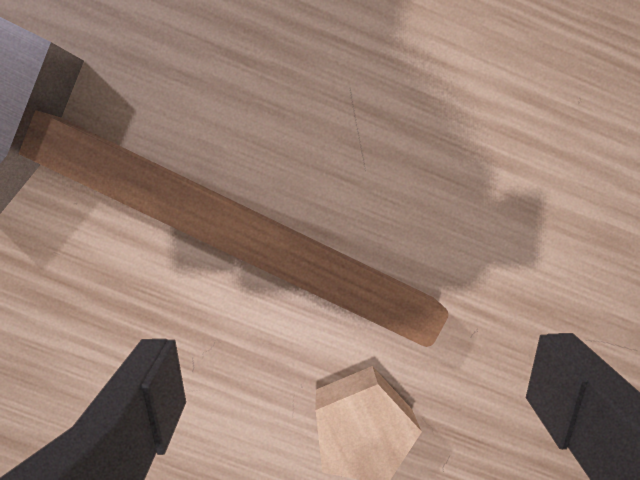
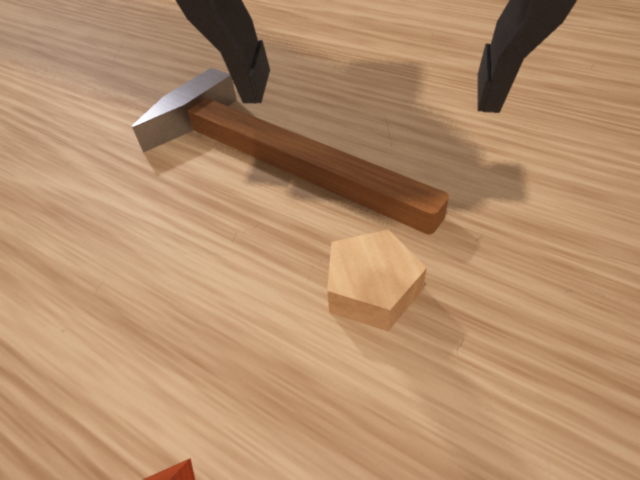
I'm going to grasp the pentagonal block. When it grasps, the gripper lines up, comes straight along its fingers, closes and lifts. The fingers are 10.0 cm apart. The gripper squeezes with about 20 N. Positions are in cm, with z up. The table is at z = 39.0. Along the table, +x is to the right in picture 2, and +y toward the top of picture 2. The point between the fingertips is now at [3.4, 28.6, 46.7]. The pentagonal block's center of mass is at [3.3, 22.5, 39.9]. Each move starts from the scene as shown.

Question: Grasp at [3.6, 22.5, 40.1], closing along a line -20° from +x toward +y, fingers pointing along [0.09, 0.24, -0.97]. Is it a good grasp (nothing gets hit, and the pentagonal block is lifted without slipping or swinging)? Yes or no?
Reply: Yes

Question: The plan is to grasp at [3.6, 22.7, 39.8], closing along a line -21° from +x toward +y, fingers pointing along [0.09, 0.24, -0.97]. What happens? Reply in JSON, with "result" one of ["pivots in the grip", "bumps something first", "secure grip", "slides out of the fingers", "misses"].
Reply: {"result": "secure grip"}

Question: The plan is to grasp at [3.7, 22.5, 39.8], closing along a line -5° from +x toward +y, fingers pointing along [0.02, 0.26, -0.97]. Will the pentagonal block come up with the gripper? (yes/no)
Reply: yes

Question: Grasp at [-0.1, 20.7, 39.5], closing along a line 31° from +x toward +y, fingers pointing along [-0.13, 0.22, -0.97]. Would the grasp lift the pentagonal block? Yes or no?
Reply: No

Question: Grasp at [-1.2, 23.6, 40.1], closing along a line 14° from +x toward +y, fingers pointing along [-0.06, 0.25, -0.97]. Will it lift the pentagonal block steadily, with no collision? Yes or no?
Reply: No

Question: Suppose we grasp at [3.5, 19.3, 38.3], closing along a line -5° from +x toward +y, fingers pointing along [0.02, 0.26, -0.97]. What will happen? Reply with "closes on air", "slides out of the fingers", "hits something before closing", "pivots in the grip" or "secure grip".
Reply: hits something before closing

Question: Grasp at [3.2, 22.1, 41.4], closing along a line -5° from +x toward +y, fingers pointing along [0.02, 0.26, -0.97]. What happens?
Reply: The fingers miss it, and close on air.

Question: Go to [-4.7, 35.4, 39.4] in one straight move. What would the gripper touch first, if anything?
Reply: The hammer
